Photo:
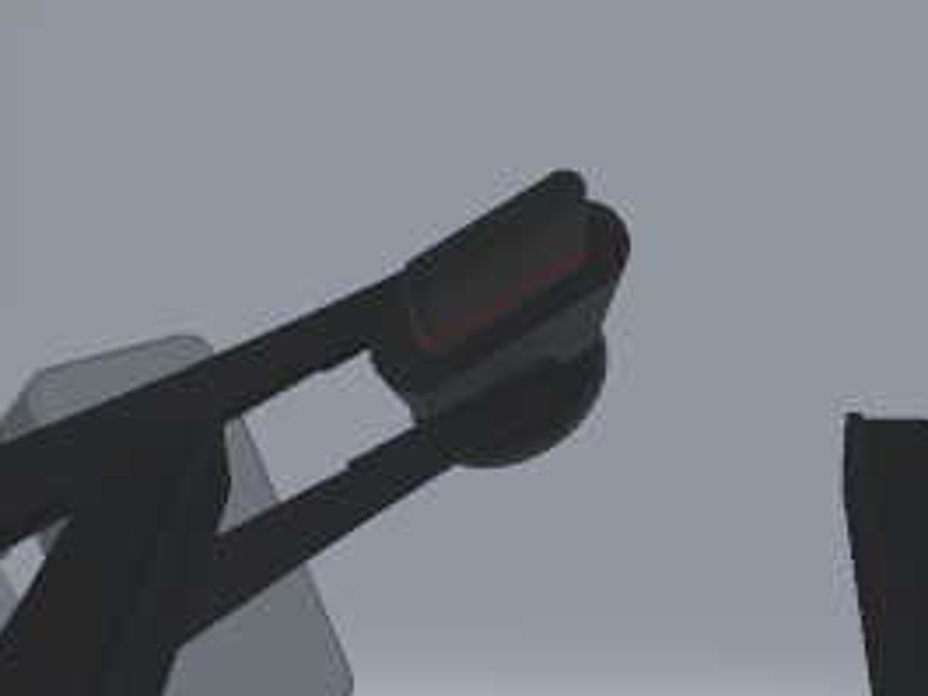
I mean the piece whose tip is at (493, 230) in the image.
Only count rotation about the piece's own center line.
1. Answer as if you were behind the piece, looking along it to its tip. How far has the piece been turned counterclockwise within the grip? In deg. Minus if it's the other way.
-9
